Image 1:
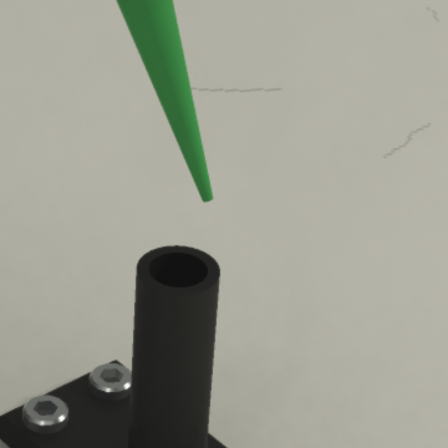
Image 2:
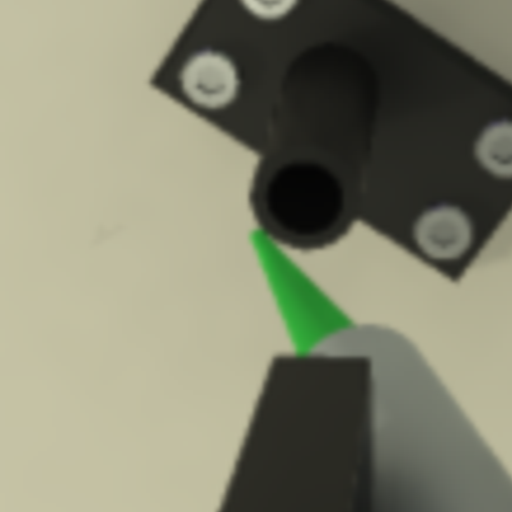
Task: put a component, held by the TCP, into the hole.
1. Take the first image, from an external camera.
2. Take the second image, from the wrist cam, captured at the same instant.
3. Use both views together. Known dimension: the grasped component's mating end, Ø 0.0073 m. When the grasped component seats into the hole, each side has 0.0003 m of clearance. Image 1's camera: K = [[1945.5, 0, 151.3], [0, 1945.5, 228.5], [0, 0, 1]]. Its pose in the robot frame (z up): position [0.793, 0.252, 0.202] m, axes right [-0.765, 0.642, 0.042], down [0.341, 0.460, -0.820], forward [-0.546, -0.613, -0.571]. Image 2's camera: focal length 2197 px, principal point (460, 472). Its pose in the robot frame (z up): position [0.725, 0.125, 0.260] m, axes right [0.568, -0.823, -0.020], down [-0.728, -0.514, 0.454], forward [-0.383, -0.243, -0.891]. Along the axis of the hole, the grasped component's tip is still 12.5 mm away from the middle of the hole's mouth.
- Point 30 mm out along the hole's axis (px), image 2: (276, 314)
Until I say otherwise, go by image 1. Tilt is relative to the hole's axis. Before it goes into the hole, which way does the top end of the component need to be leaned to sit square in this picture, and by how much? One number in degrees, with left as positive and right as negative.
-19°
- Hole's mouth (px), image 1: (178, 269)
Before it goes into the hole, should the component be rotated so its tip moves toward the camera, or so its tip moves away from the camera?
It should be rotated so its tip moves away from the camera.
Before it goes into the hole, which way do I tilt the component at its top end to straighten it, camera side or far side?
Camera side
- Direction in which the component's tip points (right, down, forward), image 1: [0.28, 0.86, 0.42]
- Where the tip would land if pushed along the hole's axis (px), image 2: (270, 191)
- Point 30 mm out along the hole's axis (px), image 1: (190, 74)
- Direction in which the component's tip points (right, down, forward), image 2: [-0.33, -0.48, 0.81]
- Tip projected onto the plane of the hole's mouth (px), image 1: (202, 277)
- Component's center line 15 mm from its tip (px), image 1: (175, 95)
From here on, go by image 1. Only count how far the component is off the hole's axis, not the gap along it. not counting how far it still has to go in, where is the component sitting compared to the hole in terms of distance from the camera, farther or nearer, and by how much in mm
nearer, 1.5 mm
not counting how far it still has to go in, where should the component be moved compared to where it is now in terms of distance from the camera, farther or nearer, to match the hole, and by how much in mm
farther, 1.5 mm
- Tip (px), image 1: (207, 199)
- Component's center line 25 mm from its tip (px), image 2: (332, 349)
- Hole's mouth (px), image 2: (304, 198)
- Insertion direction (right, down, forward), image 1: [-0.04, 0.82, 0.57]
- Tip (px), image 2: (257, 235)
